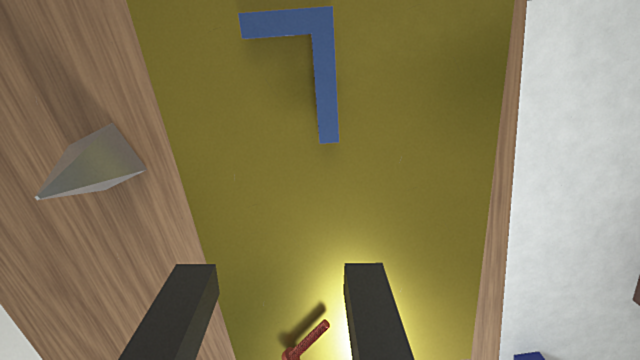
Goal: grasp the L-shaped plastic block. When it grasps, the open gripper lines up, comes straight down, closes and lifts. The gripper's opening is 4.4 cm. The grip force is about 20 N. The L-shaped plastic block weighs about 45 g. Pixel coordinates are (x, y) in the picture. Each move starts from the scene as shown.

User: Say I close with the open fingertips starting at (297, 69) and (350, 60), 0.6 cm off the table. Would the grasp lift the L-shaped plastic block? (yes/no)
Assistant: yes

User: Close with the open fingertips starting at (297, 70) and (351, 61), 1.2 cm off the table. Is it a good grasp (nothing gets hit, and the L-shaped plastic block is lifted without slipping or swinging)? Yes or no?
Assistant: Yes

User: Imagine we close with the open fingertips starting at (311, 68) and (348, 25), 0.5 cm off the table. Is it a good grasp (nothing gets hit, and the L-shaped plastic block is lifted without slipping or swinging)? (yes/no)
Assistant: no
